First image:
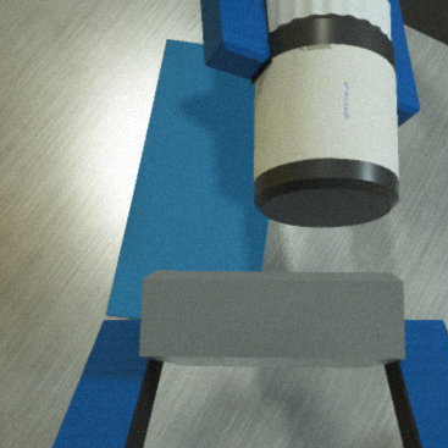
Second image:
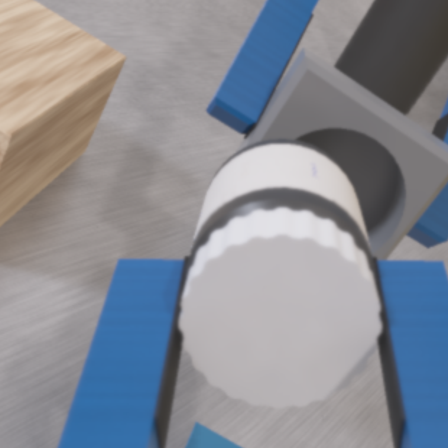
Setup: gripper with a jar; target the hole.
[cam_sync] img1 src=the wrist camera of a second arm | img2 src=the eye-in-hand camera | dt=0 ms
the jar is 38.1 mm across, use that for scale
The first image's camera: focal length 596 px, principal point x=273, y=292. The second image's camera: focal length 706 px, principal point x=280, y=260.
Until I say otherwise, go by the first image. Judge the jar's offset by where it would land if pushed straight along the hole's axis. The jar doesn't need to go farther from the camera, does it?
No, it doesn't.

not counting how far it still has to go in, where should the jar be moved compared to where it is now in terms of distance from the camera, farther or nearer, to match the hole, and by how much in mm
nearer, 3.9 mm

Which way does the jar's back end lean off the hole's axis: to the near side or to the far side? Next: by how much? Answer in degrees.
0 degrees

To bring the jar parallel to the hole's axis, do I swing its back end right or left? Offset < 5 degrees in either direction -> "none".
none
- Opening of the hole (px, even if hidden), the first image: x=266, y=291
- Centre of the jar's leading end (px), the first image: x=325, y=210
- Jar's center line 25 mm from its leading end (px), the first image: x=325, y=121
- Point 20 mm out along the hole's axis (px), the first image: x=267, y=214
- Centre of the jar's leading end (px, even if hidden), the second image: x=280, y=210
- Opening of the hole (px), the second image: x=332, y=199
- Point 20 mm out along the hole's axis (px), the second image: x=337, y=226
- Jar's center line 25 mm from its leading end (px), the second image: x=280, y=252
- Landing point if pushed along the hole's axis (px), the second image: x=281, y=181
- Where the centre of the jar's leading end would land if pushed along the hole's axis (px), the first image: x=326, y=294
